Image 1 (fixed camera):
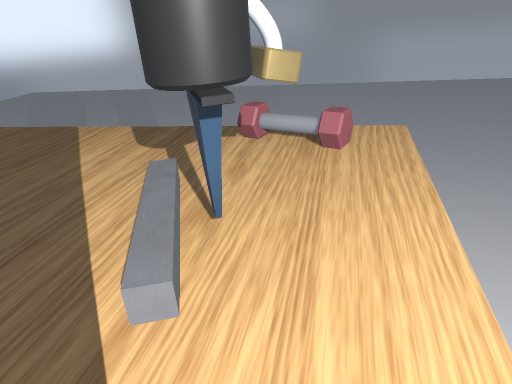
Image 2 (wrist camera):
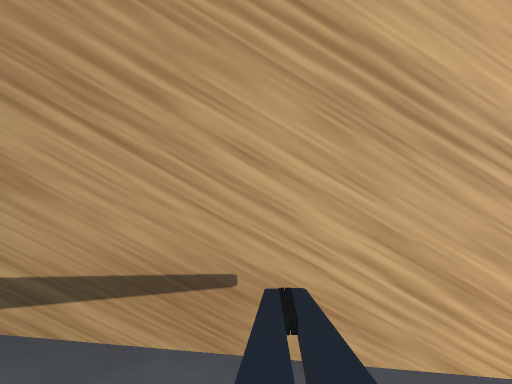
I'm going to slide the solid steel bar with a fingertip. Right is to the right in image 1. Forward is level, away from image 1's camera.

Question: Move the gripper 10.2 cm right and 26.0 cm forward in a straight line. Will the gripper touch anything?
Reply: Yes.
